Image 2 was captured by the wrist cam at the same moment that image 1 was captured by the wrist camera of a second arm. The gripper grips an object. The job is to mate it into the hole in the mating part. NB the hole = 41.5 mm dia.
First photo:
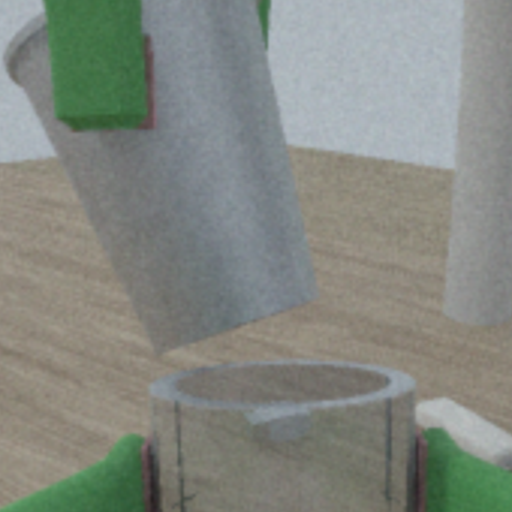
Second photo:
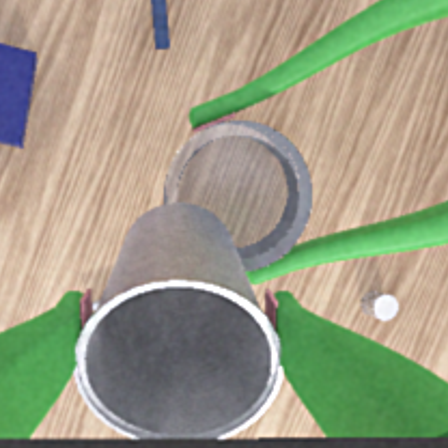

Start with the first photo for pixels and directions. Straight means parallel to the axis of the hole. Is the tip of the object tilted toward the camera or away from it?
toward

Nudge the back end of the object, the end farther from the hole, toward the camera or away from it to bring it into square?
Toward the camera

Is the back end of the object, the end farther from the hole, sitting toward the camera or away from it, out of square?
Away from it

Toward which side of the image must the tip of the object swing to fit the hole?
Left

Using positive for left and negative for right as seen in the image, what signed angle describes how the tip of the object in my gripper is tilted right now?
-18°

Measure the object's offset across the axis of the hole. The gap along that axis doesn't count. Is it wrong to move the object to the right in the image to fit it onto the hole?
No

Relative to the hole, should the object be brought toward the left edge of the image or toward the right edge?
It should be brought toward the right edge.

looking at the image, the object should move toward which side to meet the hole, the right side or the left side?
the right side

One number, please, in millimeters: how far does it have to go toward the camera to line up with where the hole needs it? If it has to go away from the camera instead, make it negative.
+25 mm

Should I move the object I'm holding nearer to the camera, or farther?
I should move it nearer.
